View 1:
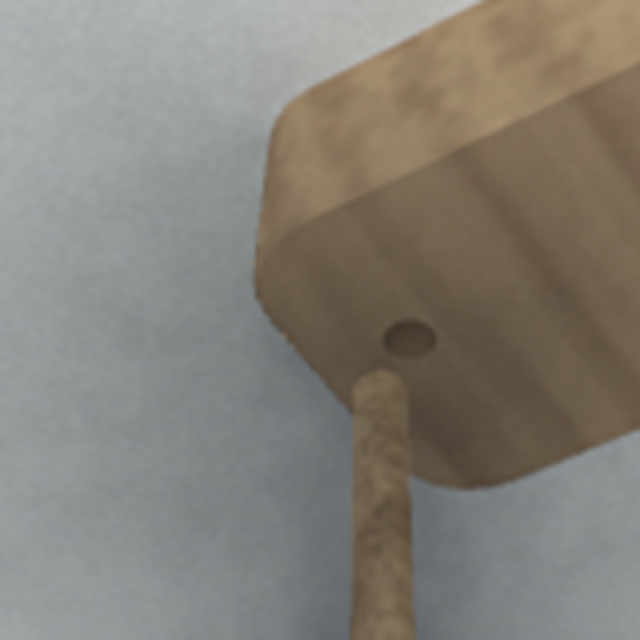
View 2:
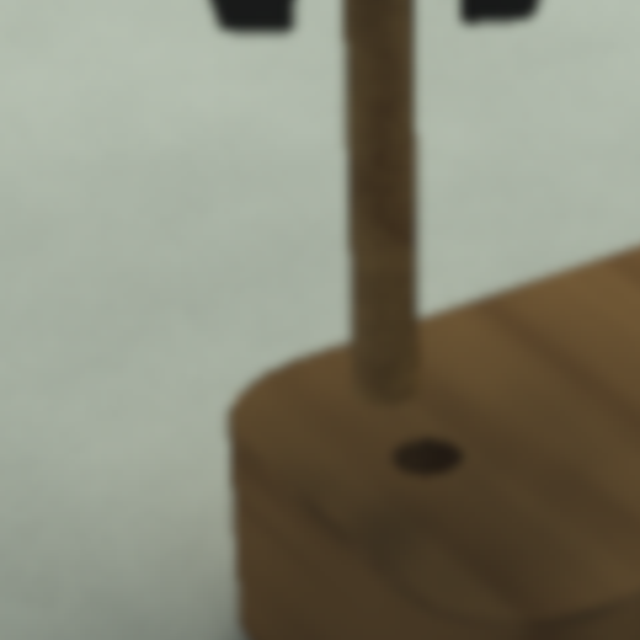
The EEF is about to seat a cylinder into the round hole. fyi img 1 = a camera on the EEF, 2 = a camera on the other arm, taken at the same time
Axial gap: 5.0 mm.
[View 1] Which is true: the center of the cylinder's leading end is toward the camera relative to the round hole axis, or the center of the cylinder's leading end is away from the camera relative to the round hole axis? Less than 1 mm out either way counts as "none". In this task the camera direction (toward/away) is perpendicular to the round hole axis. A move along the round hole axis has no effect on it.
none

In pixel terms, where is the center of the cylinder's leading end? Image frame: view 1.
[380, 391]

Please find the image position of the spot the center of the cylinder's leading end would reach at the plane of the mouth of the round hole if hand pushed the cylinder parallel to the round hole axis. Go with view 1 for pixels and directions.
[380, 337]

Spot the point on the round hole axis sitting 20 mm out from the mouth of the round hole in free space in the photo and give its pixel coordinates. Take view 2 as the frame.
[421, 176]

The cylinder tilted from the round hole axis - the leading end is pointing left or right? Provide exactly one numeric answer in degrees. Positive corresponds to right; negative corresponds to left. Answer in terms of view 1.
0

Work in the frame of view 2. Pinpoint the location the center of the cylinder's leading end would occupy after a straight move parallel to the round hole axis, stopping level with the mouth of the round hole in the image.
[387, 455]

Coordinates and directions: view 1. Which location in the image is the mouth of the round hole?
[410, 340]

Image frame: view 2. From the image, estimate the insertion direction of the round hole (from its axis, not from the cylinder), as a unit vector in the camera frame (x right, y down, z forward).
[0.08, 0.82, 0.57]

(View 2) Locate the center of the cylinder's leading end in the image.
[385, 387]

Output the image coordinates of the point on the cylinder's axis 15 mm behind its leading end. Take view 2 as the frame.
[381, 174]

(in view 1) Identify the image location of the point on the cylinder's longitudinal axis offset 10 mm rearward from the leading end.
[381, 517]

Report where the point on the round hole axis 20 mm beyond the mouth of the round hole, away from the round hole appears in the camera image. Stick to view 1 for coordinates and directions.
[417, 596]

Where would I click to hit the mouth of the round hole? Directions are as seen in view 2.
[427, 457]
